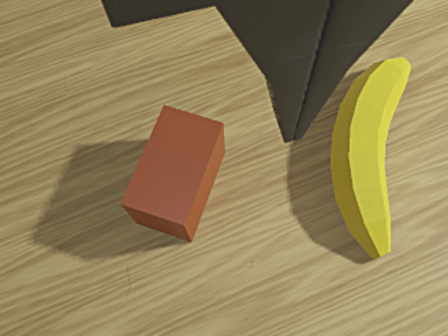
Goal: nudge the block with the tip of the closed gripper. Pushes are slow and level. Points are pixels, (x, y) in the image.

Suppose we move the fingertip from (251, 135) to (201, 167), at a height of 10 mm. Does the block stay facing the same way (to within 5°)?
No
